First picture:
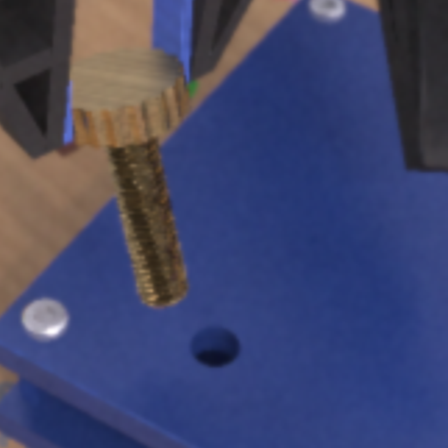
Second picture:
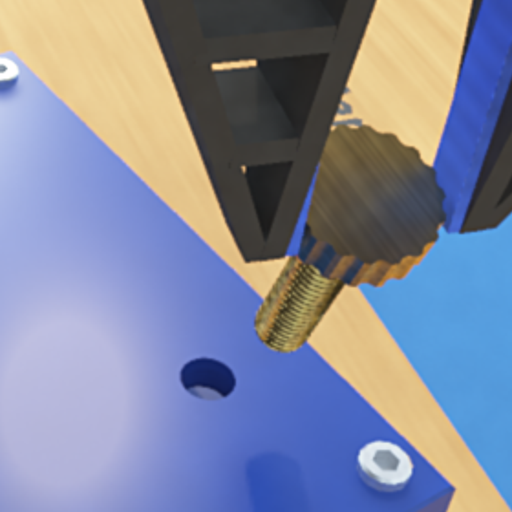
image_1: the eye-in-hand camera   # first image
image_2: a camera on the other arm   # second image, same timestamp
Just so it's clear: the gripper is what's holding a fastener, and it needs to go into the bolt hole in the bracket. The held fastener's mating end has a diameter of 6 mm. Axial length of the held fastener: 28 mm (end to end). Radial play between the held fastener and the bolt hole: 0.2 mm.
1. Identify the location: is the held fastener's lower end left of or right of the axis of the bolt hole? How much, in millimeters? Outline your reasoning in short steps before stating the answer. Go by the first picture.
Lower end at (164, 293), bolt hole at (215, 346)
Gap along the axis ≈ 11.0 mm
Pushed straight in, it lands at (162, 348)
Its miss has a component of 52.7 px left
Scale that way ≈ 8.08 px/mm
Offset = 52.7 / 8.08 = 6.5 mm
Answer: Left, 6.5 mm
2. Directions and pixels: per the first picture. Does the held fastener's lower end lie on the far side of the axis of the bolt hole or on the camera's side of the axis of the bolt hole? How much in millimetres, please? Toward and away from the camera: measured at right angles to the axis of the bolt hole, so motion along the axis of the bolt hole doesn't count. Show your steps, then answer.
The first picture: lower end at (164, 293), bolt hole at (215, 346)
The second picture: lower end at (280, 328), bolt hole at (207, 378)
Let g be the gap along the axis, d the offset away from the first picture's camera, and s the offset to the right in the first picture
s ≈ -6.5 mm
In the first picture it looks 5.7 mm out along the axis: 0.59 g + 0.8 d + 0.03 s = 5.7
In the second picture it looks 6.7 mm out along the axis: 0.68 g - 0.71 d + 0.2 s = 6.7
Solving: g = 11.0 mm, d = -0.7 mm
Answer: Camera's side, 0.7 mm
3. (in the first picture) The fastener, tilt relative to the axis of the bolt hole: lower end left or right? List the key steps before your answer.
Lower end at (164, 293)
20 mm back along its center line: (131, 146)
If it were straight, that would be at (169, 175)
The difference has a component of 41.0 px left
At about 9.4 px/mm, that's 41.0 / 9.4 = 4.4 mm
Its rear end leans asin(4.4 / 20) = 13° that way, so its lower end points right
Answer: Right
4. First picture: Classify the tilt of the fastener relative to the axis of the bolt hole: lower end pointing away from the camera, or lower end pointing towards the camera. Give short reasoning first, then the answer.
Lower end at (164, 293)
20 mm back along its center line: (131, 146)
If it were straight, that would be at (169, 175)
The difference has a component of 33.2 px away from the camera
At about 6.69 px/mm, that's 33.2 / 6.69 = 5.0 mm
Its rear end leans asin(5.0 / 20) = 14° that way, so its lower end points towards the camera
Answer: Towards
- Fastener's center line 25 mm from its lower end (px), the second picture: (355, 211)
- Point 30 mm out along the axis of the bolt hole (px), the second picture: (247, 172)
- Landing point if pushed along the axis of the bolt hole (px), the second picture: (264, 397)
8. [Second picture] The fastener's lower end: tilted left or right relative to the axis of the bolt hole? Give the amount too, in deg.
Left, 9 degrees
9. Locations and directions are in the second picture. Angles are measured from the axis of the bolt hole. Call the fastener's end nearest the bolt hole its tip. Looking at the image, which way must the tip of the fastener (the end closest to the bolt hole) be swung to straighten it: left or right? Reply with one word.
right
